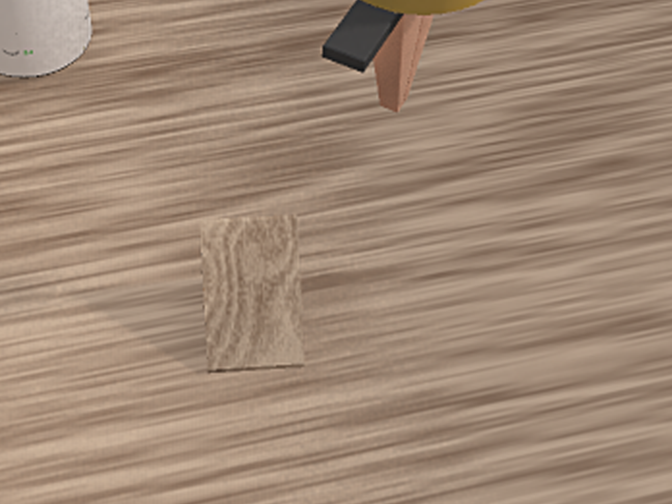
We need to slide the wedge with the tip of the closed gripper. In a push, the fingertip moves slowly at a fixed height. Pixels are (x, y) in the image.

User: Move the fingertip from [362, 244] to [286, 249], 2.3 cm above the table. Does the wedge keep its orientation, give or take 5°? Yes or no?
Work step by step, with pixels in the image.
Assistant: In the image, it goes mostly left.
The center of mass is at [250, 288]. Projected to the push's height, it's at [251, 279].
The push's line passes above the center of mass.
Pushing left, above the center of mass, turns it counterclockwise.
Answer: No
